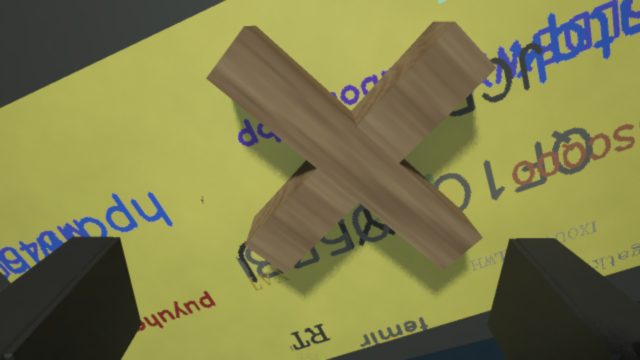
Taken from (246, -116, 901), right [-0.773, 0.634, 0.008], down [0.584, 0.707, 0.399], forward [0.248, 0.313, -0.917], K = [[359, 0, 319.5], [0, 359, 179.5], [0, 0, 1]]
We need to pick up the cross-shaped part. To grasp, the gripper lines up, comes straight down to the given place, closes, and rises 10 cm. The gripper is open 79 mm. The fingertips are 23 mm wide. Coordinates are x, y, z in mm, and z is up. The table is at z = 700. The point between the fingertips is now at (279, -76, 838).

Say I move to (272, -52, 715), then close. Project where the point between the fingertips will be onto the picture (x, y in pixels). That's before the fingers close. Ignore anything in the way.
(354, 154)

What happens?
It's held firmly, and lifts cleanly.
